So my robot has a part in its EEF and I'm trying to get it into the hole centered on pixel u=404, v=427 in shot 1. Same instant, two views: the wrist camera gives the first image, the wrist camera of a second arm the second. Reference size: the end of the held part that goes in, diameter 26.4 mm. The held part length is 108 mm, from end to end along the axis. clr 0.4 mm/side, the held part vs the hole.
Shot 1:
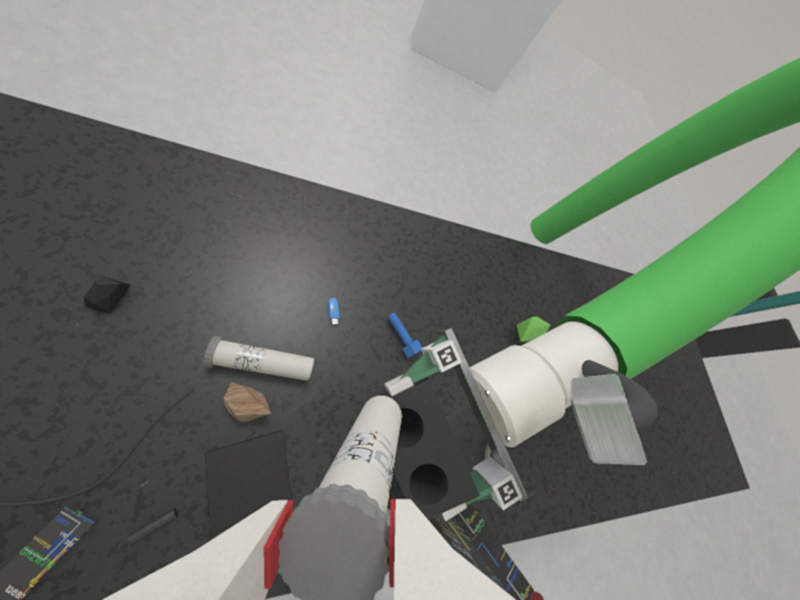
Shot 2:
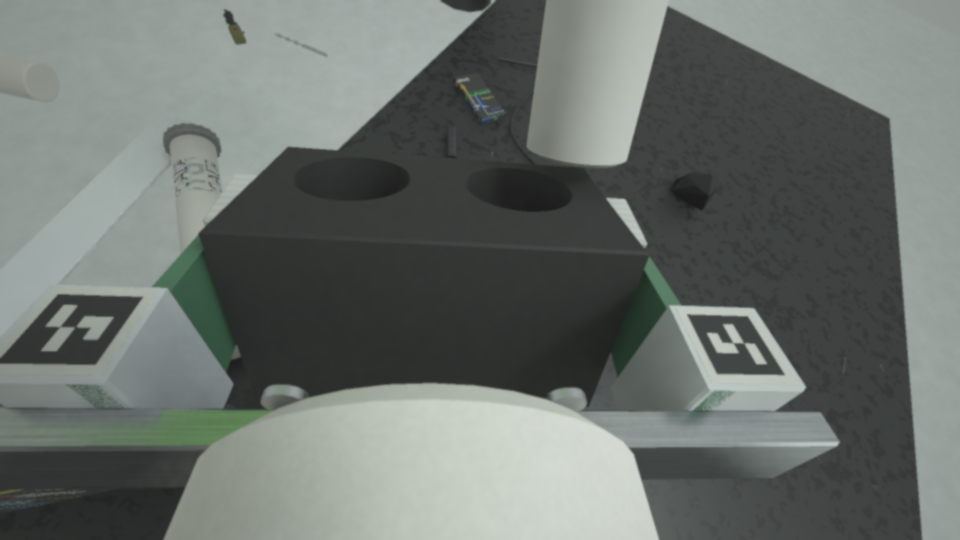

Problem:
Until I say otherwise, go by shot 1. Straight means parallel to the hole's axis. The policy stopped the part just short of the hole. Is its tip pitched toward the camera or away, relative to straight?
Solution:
Its tip is pitched toward the camera.
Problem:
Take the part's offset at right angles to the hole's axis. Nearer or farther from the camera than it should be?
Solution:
nearer
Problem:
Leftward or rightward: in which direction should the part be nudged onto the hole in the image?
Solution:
Rightward
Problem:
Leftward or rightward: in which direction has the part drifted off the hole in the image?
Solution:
Leftward
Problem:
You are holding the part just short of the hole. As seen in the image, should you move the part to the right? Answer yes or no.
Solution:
Yes
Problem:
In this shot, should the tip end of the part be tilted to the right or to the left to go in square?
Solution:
It should be tilted to the left.
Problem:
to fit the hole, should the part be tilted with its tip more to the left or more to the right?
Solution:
left
